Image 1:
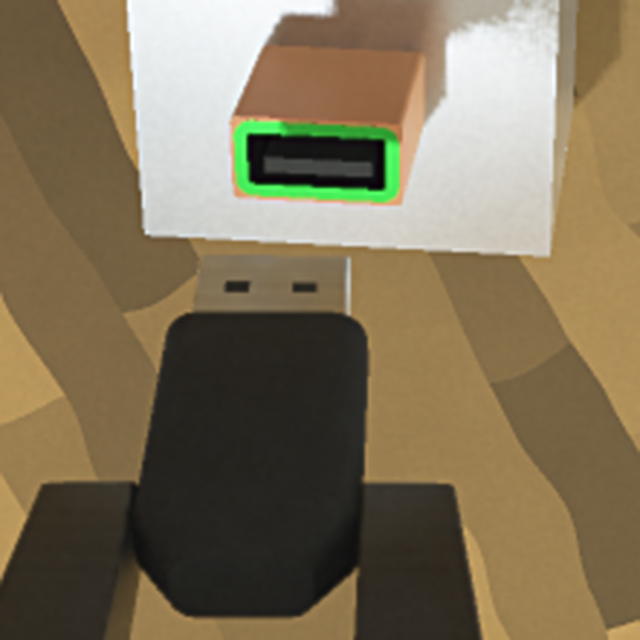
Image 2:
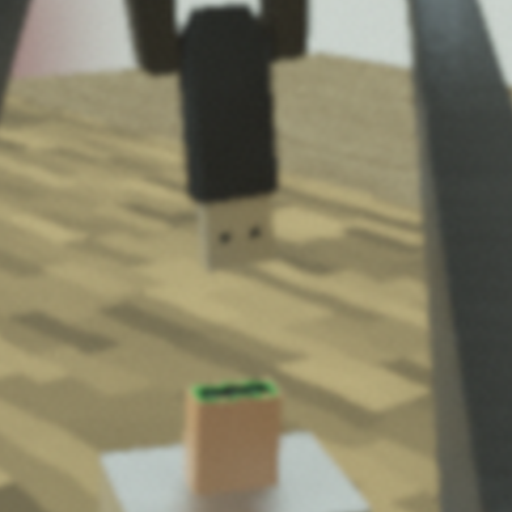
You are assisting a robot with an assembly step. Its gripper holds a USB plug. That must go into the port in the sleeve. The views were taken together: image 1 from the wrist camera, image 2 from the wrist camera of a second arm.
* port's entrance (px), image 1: (316, 161)
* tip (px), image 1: (275, 279)
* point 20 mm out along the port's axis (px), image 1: (280, 264)
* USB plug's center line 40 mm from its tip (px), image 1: (245, 553)
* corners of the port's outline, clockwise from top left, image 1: (245, 131), (386, 138), (387, 191), (247, 184)
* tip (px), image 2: (238, 263)
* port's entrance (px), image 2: (234, 391)
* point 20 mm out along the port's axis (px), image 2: (238, 277)
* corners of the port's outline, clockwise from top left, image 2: (195, 388), (264, 382), (273, 393), (203, 399)
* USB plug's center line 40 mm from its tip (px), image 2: (222, 30)
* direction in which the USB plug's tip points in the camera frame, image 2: [0.06, 0.99, 0.16]
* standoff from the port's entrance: 22.4 mm
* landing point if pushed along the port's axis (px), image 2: (234, 390)
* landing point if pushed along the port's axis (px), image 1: (317, 162)

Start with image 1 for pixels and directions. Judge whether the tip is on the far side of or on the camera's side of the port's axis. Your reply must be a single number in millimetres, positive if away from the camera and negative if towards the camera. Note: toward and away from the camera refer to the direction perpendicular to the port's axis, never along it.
+0.1

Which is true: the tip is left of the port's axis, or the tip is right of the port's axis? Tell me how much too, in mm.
0.0 mm

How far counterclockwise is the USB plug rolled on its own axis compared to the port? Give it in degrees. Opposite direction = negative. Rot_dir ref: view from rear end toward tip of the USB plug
0.0

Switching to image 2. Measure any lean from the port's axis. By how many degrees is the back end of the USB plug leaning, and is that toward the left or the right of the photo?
6.0°, toward the left.

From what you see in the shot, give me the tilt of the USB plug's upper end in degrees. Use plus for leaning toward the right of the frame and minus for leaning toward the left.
-6.0°
